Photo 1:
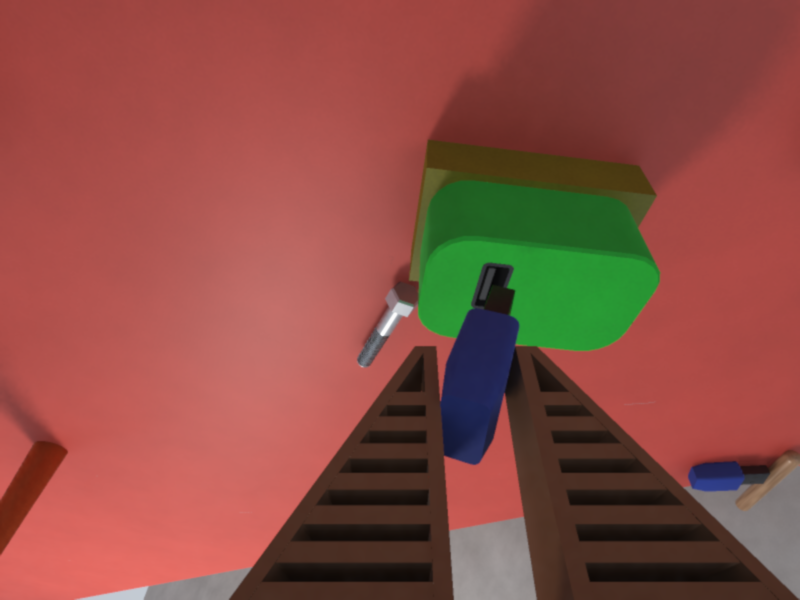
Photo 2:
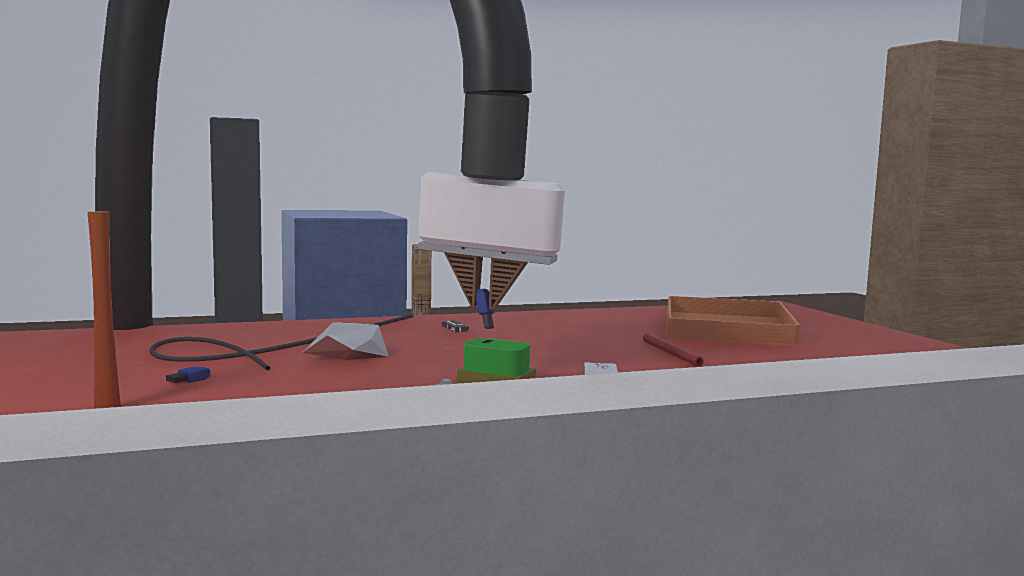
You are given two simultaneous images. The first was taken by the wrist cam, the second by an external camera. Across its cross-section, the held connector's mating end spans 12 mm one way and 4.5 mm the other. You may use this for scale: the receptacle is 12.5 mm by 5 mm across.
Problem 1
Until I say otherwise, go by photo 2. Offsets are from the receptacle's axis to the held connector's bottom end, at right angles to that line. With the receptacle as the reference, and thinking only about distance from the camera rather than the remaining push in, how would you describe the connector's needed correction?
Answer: Closer to the camera
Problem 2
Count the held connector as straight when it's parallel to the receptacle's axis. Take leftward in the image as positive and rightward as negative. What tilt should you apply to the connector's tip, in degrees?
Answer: 11°
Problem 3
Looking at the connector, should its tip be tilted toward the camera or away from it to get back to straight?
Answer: away
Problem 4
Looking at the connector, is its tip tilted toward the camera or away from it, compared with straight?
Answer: toward
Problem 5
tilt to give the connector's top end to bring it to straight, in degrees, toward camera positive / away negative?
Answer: +18°
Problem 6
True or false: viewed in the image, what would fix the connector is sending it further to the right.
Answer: False
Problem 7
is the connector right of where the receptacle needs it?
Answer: yes
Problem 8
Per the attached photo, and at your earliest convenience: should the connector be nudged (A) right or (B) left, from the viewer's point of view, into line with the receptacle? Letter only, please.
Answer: B
